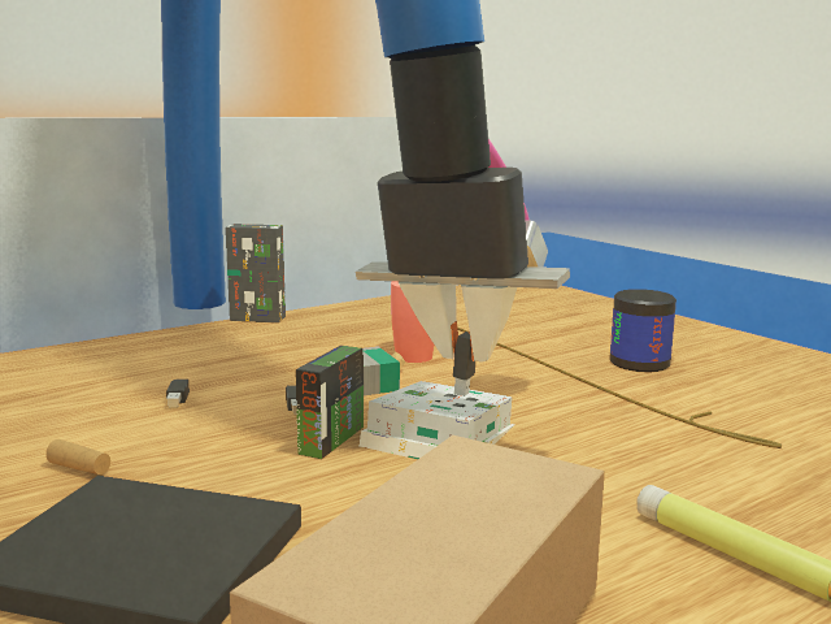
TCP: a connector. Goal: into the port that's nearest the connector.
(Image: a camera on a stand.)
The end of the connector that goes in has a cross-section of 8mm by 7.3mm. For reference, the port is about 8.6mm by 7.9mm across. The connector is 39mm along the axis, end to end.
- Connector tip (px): (461, 393)
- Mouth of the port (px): (459, 405)
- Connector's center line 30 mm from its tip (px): (466, 349)
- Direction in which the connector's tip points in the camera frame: [-0.08, 0.95, 0.32]
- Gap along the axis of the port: 7.7 mm
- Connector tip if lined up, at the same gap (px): (460, 393)
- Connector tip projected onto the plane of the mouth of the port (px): (460, 405)

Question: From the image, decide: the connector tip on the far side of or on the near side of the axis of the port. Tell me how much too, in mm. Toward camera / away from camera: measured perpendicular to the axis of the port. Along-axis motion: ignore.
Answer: Unclear from this view: somewhere between 3.0 mm to the near side and 11.0 mm to the far side. A closer look or another angle would help.

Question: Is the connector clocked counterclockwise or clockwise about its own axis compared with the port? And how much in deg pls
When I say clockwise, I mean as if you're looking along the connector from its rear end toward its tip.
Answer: Unclear from this view: somewhere between 26 degrees clockwise and 22 degrees counterclockwise. I'd look again from closer, or from another side.

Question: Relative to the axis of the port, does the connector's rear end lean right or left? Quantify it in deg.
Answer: Right, 2 degrees

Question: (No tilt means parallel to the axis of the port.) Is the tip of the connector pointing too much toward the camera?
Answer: No

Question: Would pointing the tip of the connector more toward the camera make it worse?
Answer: No
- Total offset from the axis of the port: 0.8 mm
